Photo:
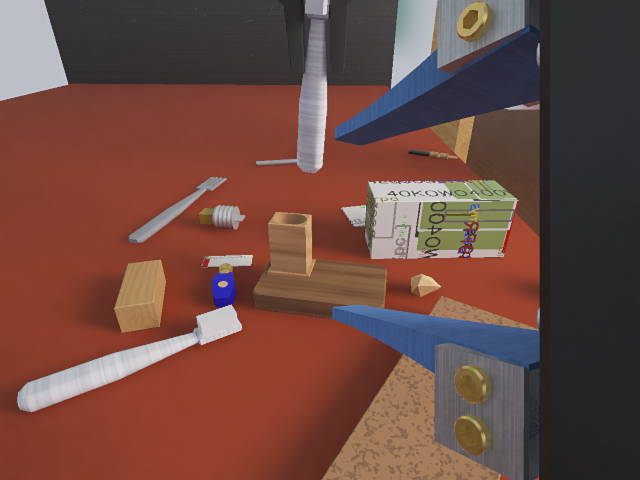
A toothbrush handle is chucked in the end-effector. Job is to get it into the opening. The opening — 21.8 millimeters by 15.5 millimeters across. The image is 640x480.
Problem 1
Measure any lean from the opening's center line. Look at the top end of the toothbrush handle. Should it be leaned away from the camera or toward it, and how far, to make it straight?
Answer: Away from the camera, 6 degrees
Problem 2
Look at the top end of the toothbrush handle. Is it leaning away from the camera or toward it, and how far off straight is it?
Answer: Toward the camera, 6 degrees
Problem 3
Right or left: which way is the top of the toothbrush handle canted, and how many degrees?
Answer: Right, 4 degrees
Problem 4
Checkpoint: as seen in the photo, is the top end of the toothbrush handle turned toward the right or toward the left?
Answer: right
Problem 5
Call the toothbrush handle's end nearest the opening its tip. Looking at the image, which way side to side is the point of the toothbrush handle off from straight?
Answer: Left
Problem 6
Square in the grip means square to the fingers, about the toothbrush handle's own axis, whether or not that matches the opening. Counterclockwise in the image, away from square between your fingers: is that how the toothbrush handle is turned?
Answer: No
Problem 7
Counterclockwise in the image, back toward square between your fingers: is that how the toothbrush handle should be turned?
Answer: Yes
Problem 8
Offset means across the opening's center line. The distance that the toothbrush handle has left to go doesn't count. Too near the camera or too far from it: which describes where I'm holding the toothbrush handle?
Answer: Too far from it.
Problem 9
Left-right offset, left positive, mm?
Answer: -13 mm
